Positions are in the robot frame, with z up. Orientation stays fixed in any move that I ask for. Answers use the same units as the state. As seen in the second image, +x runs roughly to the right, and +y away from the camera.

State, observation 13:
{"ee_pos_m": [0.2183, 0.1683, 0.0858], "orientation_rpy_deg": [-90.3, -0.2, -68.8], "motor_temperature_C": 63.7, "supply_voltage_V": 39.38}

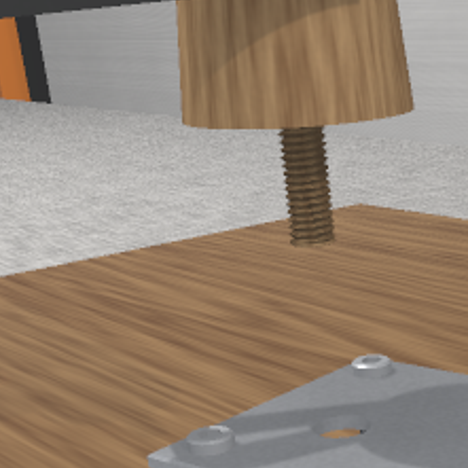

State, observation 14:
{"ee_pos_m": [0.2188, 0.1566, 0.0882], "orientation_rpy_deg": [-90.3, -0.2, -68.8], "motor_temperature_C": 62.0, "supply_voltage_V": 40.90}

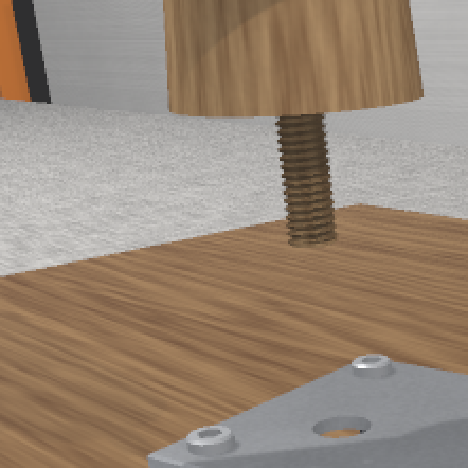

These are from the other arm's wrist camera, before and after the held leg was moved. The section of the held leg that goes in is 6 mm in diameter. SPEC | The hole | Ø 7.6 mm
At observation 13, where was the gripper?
[0.2183, 0.1683, 0.0858]
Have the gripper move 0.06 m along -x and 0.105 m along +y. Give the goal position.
[0.1588, 0.2616, 0.0882]
